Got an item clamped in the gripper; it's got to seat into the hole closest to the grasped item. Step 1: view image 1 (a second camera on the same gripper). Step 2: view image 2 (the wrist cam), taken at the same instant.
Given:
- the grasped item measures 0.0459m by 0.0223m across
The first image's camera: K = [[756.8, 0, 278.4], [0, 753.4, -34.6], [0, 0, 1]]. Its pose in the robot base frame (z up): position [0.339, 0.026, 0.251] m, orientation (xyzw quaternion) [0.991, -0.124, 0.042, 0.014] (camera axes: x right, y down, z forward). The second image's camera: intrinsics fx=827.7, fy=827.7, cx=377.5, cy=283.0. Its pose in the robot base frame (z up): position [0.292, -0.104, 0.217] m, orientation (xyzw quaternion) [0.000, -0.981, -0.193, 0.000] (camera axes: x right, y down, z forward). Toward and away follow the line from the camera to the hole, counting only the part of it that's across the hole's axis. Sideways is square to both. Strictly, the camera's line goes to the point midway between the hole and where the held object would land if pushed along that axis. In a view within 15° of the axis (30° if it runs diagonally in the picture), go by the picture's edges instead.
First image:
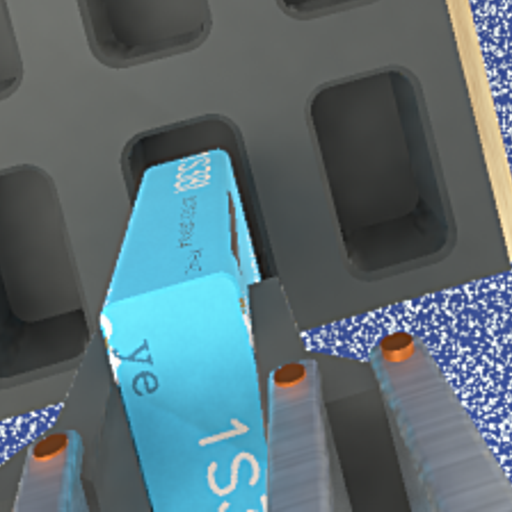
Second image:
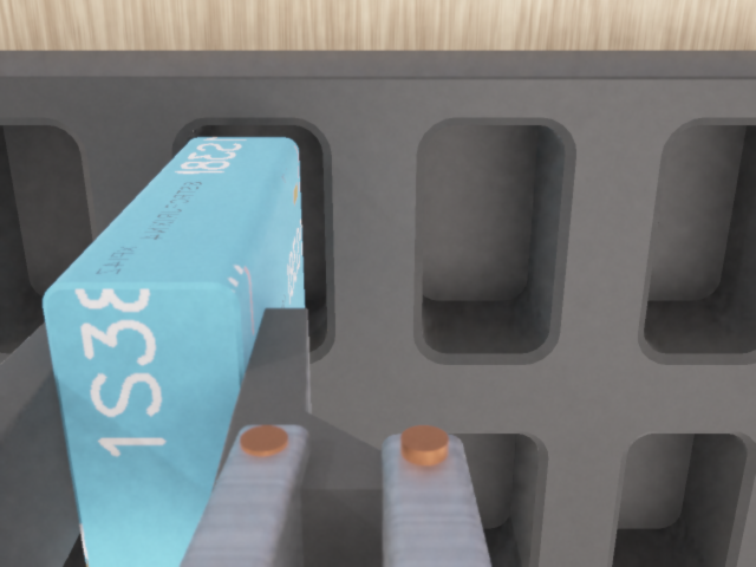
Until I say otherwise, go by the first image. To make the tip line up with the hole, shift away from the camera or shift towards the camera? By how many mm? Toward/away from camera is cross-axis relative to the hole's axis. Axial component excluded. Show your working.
The first image: tip at [206, 242], hole at [201, 224]
The second image: tip at [248, 246], hole at [257, 248]
Let g be the gap along the axis, d the offset away from the first image's camera, and s the offset to the right in the first image
s ≈ 1.5 mm
In the first image it looks 4.5 mm out along the axis: 0.34 g + 0.94 d - 0.01 s = 4.5
In the second image it looks 0.3 mm out along the axis: 0.37 g - 0.92 d + 0.11 s = 0.3
Solving: g = 6.5 mm, d = 2.5 mm
Answer: 2.5 mm towards

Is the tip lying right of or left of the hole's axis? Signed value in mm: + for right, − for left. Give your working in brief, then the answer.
Tip at [206, 242], hole at [201, 224]
Gap along the axis ≈ 6.4 mm
Pushed straight in, it lands at [206, 233]
Its miss has a component of 5.5 px right
Scale that way ≈ 3.76 px/mm
Offset = 5.5 / 3.76 = 1.5 mm
Answer: 1.5

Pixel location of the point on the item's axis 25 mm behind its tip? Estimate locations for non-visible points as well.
[205, 284]

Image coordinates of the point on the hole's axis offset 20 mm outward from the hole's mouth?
[199, 253]

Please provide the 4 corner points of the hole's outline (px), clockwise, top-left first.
[122, 144], [229, 115], [278, 302], [172, 333]

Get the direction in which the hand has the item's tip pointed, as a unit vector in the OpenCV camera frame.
[-0.09, -0.02, 1.00]

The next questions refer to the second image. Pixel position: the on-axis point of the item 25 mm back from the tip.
[228, 293]

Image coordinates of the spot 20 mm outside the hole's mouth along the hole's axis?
[243, 283]

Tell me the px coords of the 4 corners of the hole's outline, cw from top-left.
[178, 126], [321, 126], [327, 357], [199, 357]

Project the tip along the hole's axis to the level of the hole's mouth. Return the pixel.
[253, 236]
